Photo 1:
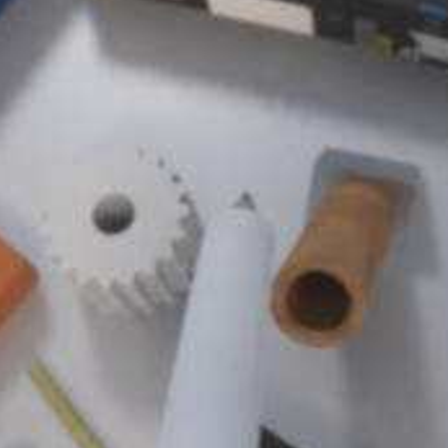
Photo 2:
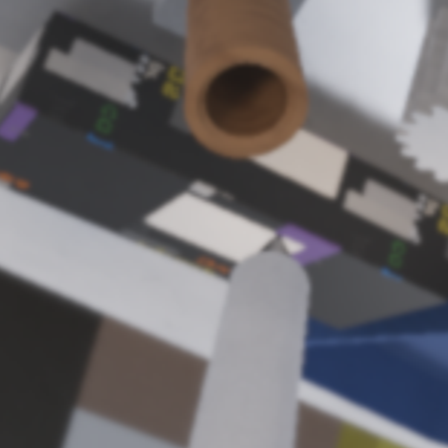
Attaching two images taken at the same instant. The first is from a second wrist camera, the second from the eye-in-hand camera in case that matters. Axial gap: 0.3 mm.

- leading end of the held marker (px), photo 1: (246, 194)
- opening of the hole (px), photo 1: (316, 303)
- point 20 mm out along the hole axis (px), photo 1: (294, 350)
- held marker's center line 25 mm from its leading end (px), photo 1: (236, 257)
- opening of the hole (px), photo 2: (246, 104)
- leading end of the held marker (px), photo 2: (278, 237)
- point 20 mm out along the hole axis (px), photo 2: (252, 167)
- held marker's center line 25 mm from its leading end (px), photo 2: (265, 306)
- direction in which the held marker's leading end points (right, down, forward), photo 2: [-0.04, -0.54, 0.84]
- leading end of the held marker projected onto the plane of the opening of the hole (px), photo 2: (277, 236)
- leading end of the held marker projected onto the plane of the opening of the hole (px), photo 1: (247, 194)
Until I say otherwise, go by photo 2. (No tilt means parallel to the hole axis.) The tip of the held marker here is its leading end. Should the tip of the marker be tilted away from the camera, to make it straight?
No
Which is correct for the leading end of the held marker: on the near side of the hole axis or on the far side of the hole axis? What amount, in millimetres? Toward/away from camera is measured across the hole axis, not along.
24.4 mm to the far side
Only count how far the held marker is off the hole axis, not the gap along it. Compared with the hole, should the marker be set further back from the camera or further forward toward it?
Further forward
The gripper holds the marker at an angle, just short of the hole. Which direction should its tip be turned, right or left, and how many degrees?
Left, 7 degrees
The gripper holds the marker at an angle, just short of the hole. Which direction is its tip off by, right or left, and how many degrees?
Right, 7 degrees
